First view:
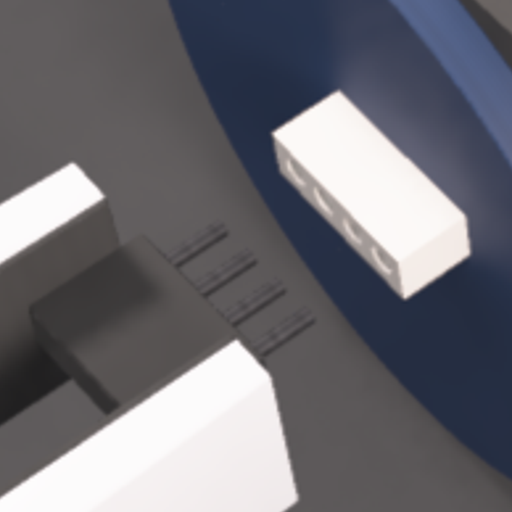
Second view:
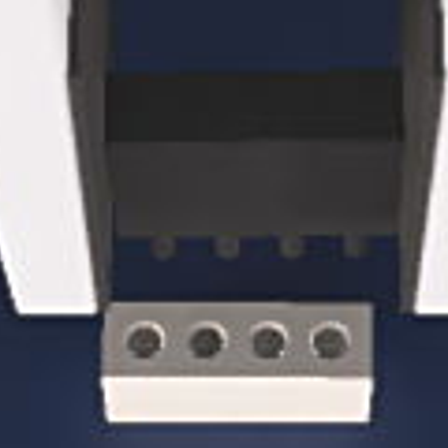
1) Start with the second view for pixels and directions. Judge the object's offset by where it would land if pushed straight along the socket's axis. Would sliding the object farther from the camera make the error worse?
Yes
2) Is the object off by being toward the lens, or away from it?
Away from the lens, 4.0 mm.
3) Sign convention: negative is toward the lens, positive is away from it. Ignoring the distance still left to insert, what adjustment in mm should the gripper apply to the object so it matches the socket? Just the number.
-4.0
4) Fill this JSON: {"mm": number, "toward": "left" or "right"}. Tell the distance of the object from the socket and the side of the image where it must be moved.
{"mm": 1.9, "toward": "left"}
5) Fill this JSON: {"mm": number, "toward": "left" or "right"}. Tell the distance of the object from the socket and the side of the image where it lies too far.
{"mm": 1.9, "toward": "right"}
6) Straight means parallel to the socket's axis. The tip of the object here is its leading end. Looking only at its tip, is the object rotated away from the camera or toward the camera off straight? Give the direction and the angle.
Away from the camera, 2°
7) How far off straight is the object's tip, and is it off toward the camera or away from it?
2°, away from the camera
